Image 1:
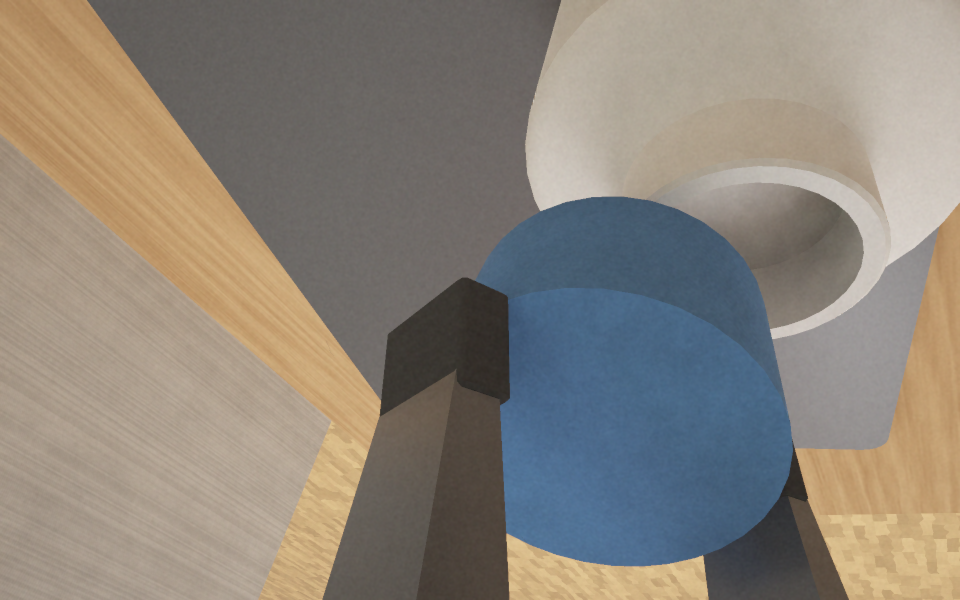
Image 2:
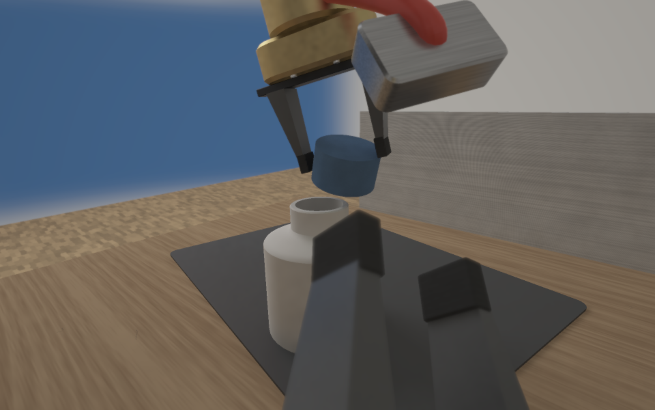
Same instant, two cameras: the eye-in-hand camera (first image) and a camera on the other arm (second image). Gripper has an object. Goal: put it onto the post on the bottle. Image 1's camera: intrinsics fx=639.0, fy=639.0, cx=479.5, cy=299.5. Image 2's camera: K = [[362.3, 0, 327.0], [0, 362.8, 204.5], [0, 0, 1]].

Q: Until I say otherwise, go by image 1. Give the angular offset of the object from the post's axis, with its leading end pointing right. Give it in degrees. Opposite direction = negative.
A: 0
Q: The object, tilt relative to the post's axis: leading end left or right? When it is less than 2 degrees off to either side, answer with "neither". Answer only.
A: neither
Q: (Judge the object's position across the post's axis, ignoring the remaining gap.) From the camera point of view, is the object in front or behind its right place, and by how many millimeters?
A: Behind, 1.1 mm
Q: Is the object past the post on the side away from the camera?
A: Yes
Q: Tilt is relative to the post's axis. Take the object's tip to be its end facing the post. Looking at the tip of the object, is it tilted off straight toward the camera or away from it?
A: Away
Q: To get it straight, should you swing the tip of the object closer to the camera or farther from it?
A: closer
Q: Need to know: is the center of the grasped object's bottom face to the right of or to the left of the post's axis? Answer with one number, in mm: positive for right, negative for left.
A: -23.5
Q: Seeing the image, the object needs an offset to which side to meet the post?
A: The right
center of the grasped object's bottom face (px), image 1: [610, 329]
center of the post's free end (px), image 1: [744, 265]
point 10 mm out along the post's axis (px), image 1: [747, 305]
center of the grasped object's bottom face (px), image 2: [342, 181]
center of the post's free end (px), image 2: [319, 203]
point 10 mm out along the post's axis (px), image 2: [318, 191]
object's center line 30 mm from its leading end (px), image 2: [348, 147]
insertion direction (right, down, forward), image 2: [0.02, 0.96, 0.28]
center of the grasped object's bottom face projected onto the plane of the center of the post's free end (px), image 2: [343, 199]
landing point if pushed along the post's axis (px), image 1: [616, 270]
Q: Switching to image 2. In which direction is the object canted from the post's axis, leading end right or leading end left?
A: left
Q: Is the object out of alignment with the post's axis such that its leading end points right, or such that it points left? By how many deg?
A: left, 9 degrees
